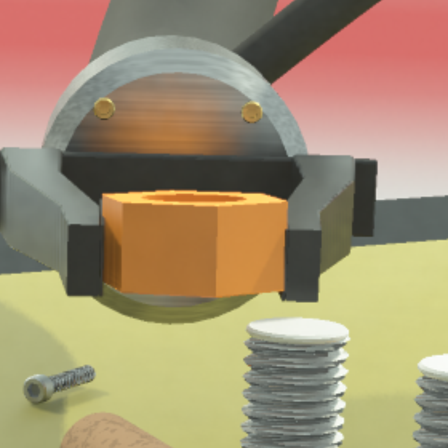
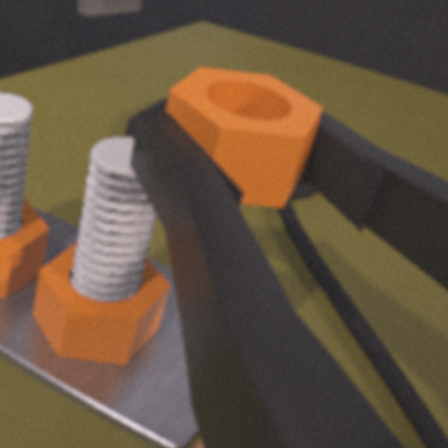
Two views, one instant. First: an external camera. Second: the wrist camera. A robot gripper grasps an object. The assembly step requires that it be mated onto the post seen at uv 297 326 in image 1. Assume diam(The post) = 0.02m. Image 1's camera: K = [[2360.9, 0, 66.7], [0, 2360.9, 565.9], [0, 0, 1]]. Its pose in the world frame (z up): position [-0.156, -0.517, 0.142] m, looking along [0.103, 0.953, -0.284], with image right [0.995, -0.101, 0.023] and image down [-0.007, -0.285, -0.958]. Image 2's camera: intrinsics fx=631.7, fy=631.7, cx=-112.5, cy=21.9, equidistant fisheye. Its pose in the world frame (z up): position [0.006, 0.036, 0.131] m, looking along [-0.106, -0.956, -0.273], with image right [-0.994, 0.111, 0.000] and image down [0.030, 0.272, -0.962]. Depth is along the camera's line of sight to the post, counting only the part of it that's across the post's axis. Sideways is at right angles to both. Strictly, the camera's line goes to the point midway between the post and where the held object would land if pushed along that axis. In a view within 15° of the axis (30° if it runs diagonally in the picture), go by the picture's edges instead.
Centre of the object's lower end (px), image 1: x=191, y=286
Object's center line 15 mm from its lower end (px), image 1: x=193, y=208
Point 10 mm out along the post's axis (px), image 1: x=300, y=273
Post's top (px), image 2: x=130, y=153
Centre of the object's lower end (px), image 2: x=231, y=166
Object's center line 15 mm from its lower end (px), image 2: x=247, y=107
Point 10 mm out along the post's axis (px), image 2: x=136, y=116
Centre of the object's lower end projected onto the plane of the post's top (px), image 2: x=227, y=181
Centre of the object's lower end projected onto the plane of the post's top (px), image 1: x=191, y=307
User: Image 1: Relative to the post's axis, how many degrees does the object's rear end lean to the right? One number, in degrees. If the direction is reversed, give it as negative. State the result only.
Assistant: -1
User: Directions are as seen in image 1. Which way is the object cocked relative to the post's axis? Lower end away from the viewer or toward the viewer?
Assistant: Toward
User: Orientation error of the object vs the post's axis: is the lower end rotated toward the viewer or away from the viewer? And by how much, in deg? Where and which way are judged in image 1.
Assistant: Toward, 3°
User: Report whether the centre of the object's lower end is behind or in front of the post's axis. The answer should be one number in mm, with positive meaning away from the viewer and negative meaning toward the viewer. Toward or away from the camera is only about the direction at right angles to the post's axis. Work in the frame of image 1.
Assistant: 15.7
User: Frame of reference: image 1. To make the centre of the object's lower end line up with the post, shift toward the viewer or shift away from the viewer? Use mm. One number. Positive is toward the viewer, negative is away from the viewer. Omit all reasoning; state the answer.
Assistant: 15.7
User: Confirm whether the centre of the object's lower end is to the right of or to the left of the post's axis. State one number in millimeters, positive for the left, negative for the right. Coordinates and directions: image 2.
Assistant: -25.1
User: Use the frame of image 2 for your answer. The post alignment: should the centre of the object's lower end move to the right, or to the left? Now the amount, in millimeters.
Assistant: Left, 25.1 mm
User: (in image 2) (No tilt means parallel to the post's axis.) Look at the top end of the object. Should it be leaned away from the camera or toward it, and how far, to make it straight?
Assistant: Away from the camera, 2 degrees
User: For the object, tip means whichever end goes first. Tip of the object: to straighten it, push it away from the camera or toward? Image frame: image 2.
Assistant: Toward
